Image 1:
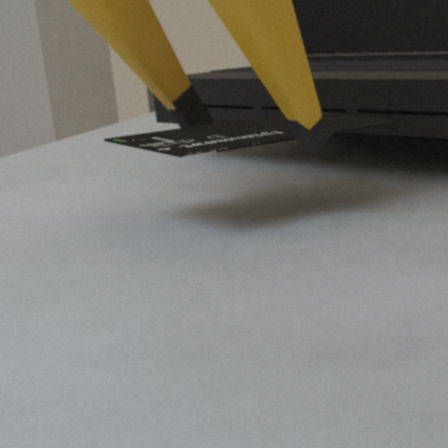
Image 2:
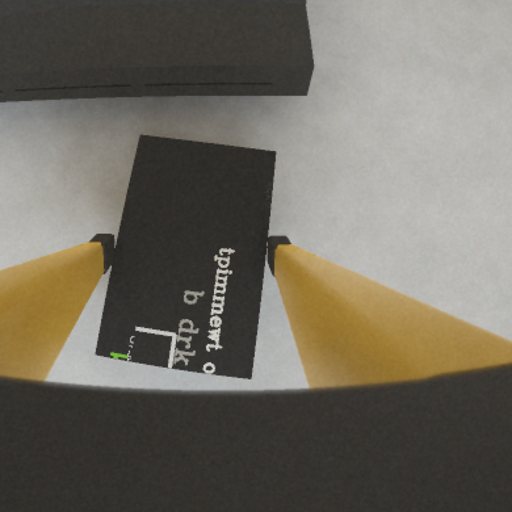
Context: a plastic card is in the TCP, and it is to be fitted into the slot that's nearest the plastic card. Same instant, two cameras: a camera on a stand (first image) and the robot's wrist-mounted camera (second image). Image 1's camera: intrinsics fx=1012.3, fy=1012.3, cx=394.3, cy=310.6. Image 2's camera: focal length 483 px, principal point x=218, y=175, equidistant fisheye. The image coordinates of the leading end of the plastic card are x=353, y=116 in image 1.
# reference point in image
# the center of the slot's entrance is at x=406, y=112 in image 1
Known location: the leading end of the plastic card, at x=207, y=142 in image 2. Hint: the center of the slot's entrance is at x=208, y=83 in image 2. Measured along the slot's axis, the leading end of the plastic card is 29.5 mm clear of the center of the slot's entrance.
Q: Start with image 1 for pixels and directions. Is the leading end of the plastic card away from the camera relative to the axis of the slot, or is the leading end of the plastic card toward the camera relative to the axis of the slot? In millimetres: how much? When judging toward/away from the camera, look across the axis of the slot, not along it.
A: 0.4 mm toward

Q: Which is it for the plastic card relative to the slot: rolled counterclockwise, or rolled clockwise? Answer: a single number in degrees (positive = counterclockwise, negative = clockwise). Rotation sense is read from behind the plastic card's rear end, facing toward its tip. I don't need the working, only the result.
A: -2

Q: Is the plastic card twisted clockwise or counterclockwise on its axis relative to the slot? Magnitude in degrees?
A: 2° clockwise

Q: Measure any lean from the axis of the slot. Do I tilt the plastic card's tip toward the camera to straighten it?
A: No.

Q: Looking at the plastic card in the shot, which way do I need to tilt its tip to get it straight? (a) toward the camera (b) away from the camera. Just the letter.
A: b

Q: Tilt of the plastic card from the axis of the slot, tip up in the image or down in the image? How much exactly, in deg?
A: 1° down
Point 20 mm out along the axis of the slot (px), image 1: x=371, y=118
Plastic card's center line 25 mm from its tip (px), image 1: x=297, y=124
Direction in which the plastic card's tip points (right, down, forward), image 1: [0.77, -0.23, 0.60]
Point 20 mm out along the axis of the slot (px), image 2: x=207, y=124
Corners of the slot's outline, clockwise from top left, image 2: x=146, y=83, x=271, y=82, x=270, y=84, x=146, y=86
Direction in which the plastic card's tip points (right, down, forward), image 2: [0.13, -0.91, 0.40]
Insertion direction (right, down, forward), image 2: [0.00, -0.91, 0.41]
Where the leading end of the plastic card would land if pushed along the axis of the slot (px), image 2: x=208, y=81
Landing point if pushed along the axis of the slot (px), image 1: x=406, y=107
